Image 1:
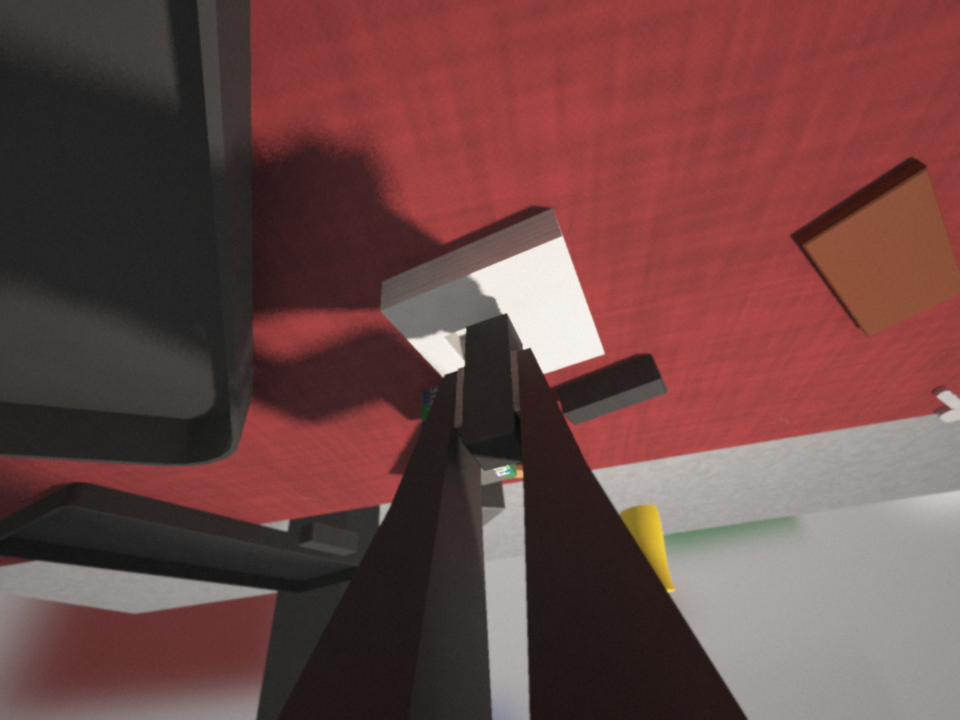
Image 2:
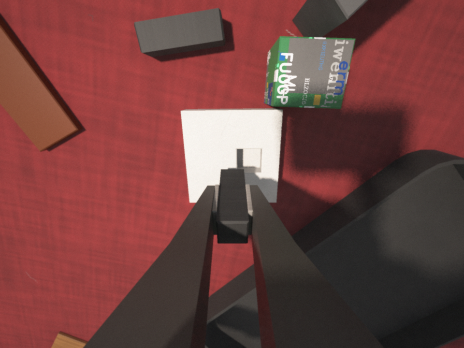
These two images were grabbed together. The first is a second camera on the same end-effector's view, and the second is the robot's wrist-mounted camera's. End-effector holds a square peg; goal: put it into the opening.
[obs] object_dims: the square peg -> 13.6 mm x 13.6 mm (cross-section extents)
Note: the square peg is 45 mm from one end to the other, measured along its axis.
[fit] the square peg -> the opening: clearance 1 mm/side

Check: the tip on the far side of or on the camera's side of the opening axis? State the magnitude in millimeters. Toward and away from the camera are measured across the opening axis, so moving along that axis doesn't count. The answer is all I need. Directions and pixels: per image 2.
Far side, 8.1 mm
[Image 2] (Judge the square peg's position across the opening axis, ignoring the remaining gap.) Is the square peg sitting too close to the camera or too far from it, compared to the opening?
Too far
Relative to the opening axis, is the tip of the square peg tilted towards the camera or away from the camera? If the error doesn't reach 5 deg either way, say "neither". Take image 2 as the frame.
Towards
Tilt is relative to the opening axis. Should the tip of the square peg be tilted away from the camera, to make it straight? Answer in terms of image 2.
Yes
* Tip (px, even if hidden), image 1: (494, 333)
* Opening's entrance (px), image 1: (473, 343)
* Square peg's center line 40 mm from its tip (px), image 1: (497, 437)
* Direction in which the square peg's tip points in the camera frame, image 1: [0.00, -0.69, 0.72]
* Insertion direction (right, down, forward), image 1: [-0.10, -0.79, 0.60]
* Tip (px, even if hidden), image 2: (232, 178)
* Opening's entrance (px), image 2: (249, 161)
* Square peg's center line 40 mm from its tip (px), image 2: (232, 226)
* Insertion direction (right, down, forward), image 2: [0.02, -0.36, 0.93]
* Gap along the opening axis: 6.7 mm
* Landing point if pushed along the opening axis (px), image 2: (232, 174)
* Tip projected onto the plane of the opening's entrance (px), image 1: (492, 318)
